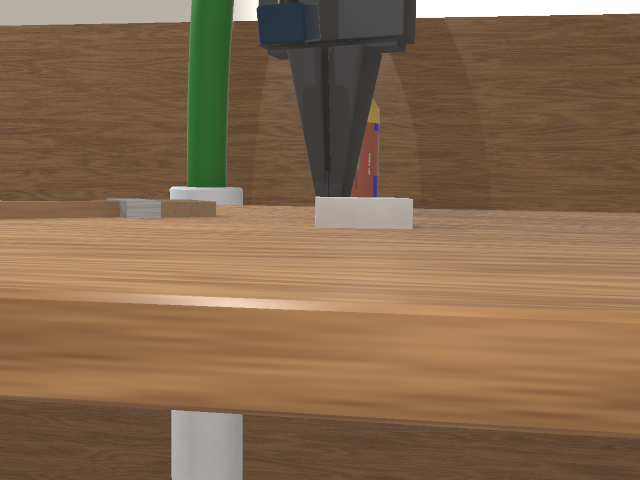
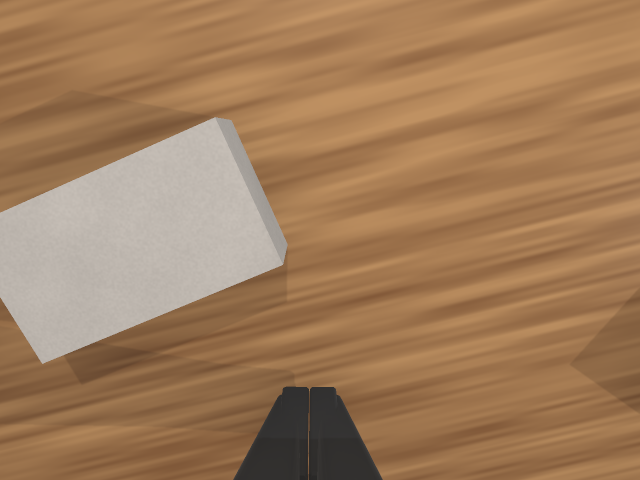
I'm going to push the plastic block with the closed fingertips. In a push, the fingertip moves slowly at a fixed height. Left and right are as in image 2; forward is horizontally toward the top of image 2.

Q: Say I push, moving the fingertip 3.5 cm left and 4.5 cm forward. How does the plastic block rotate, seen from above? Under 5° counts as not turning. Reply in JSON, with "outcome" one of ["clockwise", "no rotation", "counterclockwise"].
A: {"outcome": "no rotation"}

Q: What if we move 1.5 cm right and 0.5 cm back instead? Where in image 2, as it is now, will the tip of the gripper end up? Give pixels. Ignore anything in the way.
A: (363, 434)

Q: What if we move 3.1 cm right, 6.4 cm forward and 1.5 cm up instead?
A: (454, 198)

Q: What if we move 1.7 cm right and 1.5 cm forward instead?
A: (373, 367)
